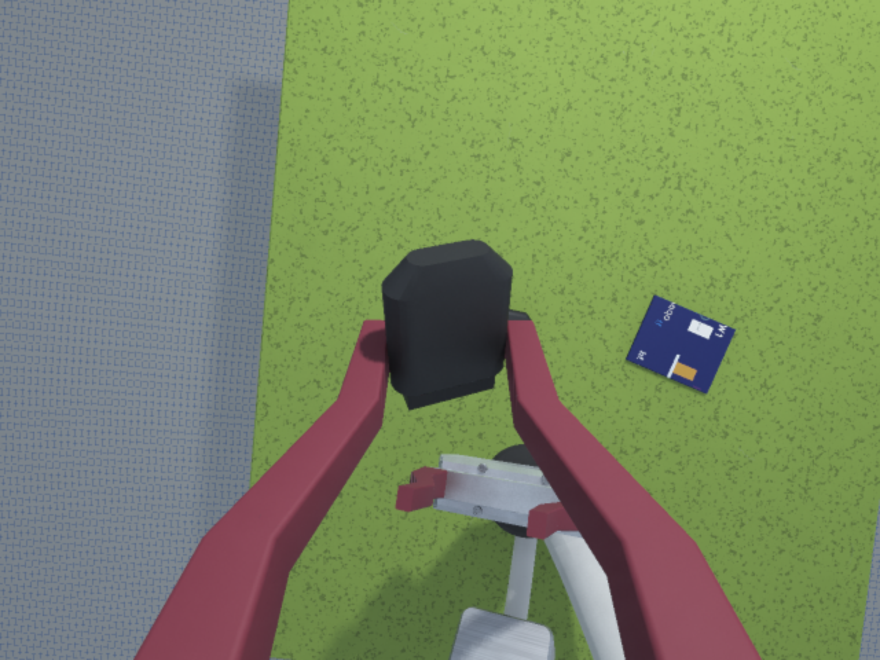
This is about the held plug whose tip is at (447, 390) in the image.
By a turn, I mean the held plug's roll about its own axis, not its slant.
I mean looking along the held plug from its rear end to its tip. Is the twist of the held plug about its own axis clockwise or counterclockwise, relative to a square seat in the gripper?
counterclockwise
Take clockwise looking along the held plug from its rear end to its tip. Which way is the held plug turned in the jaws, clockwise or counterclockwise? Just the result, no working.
counterclockwise
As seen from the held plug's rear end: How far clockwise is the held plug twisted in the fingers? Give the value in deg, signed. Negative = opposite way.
-20
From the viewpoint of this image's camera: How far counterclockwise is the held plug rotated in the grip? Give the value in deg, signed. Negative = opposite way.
20
